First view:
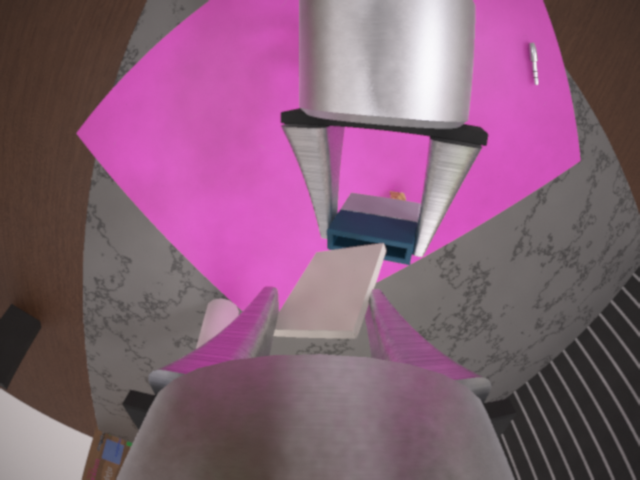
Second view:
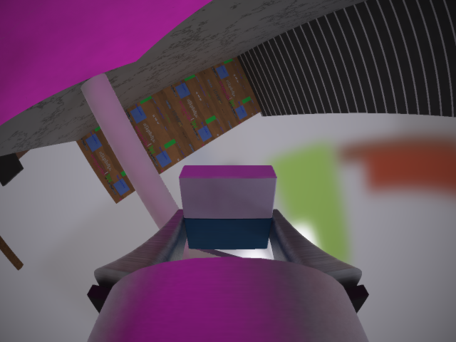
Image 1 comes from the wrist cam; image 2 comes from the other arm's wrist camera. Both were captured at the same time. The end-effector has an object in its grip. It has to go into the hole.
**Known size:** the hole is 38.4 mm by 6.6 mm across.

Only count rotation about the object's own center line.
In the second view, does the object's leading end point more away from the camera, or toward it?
toward
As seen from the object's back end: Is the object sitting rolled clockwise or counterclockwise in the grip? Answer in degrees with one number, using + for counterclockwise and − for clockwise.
23
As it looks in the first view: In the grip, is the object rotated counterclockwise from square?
yes
